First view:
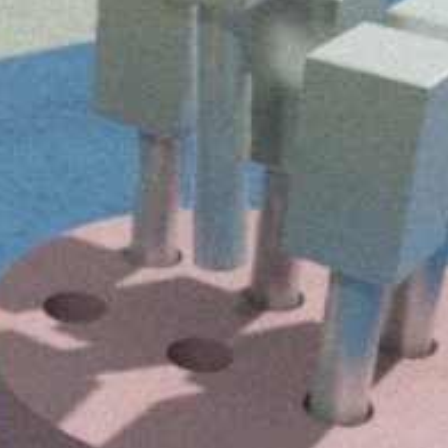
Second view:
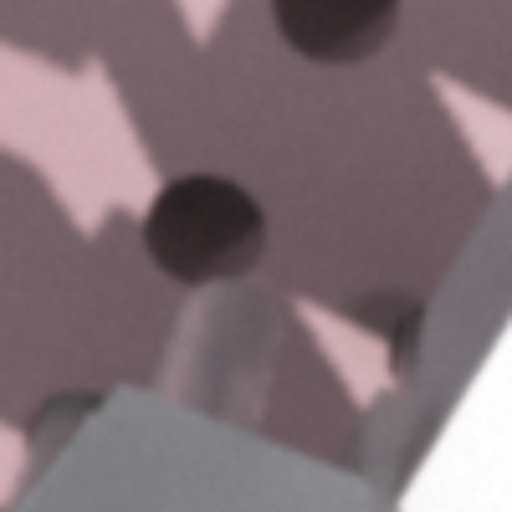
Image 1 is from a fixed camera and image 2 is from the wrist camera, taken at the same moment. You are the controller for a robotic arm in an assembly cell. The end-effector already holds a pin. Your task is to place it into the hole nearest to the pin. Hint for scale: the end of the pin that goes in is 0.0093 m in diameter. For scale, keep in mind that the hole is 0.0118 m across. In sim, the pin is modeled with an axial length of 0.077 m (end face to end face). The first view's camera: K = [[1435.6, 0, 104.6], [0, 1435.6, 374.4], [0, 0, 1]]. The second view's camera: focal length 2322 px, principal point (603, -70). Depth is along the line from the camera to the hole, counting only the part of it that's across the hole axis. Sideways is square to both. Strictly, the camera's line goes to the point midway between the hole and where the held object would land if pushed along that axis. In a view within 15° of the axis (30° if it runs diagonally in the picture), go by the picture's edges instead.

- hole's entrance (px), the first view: (200, 354)
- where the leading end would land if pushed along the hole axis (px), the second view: (256, 251)
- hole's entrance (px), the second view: (205, 231)
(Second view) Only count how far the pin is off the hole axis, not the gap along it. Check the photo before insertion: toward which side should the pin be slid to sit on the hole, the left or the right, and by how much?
The left, 5 mm
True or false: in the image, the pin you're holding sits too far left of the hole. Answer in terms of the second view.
False
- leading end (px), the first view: (220, 260)
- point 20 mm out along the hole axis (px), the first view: (209, 251)
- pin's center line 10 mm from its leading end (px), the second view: (215, 372)
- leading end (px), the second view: (229, 327)
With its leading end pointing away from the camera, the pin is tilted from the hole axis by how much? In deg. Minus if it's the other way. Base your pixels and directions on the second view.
5
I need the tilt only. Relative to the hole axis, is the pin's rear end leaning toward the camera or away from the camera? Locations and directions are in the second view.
toward
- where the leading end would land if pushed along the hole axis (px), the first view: (211, 341)
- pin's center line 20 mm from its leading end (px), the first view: (221, 148)
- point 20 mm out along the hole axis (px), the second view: (166, 327)
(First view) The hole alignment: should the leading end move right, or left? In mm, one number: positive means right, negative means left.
-2
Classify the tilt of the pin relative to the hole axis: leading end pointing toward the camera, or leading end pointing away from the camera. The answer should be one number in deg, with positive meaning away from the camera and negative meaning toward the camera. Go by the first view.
-2
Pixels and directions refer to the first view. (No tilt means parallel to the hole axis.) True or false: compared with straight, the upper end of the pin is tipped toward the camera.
False
